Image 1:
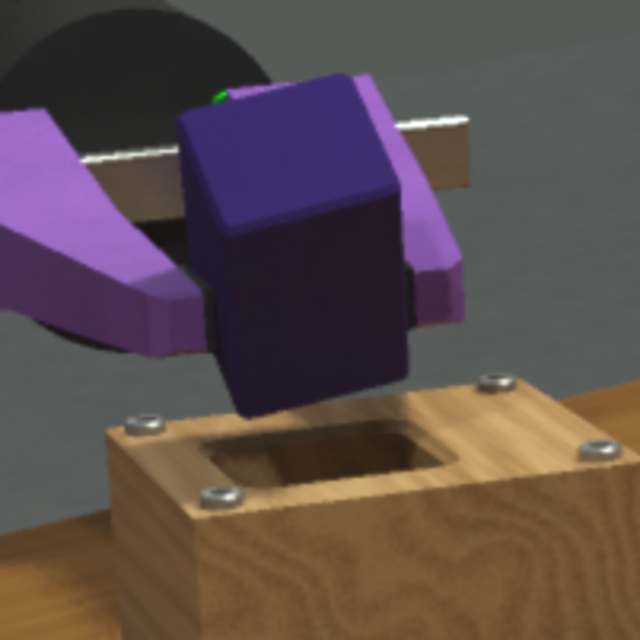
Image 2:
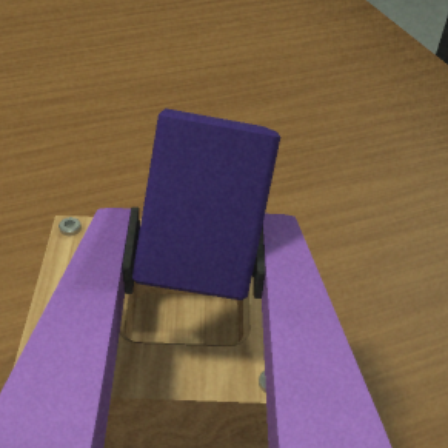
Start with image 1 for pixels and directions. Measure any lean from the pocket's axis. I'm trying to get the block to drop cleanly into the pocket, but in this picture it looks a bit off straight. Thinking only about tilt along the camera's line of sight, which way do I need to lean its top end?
Away from the camera

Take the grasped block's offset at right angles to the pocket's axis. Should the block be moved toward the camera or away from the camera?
toward the camera

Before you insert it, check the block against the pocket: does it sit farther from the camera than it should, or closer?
Farther

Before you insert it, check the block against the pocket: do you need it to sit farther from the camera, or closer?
Closer

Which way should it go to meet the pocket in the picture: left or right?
Right
